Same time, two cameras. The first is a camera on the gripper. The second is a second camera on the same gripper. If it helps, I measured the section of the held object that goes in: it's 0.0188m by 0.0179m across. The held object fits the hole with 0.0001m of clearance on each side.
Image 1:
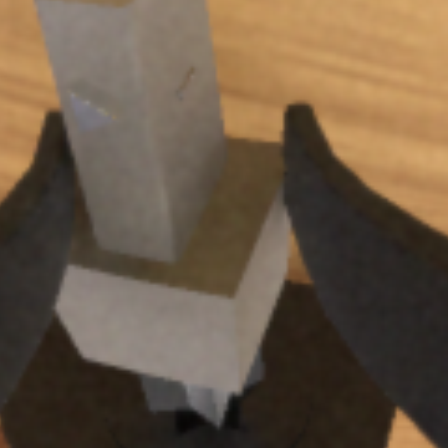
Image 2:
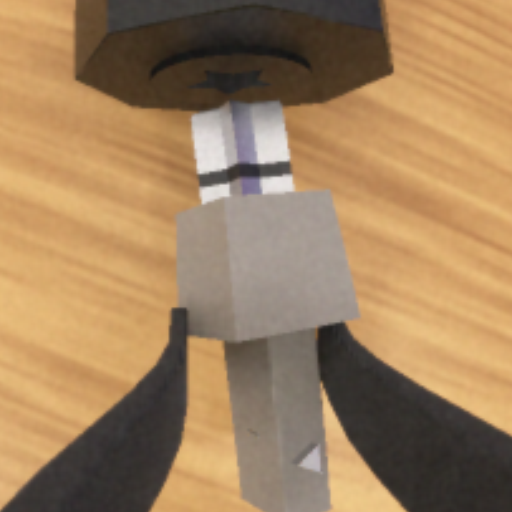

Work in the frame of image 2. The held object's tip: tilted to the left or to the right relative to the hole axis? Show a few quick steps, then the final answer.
Tip at (237, 110)
50 mm back along its center line: (268, 351)
If it were straight, that would be at (247, 353)
The difference has a component of 21.0 px to the right
At about 4.9 px/mm, that's 21.0 / 4.9 = 4.3 mm
Its back end leans asin(4.3 / 50) = 5° that way, so its tip points to the left
Final answer: Left

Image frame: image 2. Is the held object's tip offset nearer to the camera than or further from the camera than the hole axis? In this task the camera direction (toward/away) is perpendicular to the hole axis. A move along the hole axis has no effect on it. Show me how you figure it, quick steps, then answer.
Image 2: tip at (237, 110), hole at (231, 82)
Image 1: tip at (202, 383), hole at (208, 396)
Let g be the gap along the axis, d the offset away from image 2's camera, and s the offset to the right in image 2
s ≈ 1.0 mm
In image 2 it looks 6.0 mm out along the axis: 0.95 g + 0.3 d = 6.0
In image 1 it looks 2.3 mm out along the axis: 0.54 g + 0.84 d - 0.1 s = 2.3
Solving: g = 6.8 mm, d = -1.5 mm
Final answer: Nearer

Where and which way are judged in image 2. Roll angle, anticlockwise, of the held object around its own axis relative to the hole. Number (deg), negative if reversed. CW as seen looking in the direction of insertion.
-22

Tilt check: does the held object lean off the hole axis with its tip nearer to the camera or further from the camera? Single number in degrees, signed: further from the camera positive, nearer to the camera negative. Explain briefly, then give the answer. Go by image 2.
If it were straight, the held object would be seen about 75° from end-on
It's seen about 76° from end-on
Its back end leans 76 - 75 = 1° further from the camera, so its tip points nearer to the camera
Final answer: -1
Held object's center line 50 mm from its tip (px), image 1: (160, 174)
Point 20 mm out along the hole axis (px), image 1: (206, 330)
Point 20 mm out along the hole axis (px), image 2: (235, 174)
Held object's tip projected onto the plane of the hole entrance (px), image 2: (235, 79)
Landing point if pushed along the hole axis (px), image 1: (203, 403)

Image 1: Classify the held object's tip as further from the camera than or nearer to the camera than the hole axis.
Nearer

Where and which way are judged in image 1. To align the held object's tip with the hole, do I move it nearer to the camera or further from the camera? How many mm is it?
Further, 1.6 mm
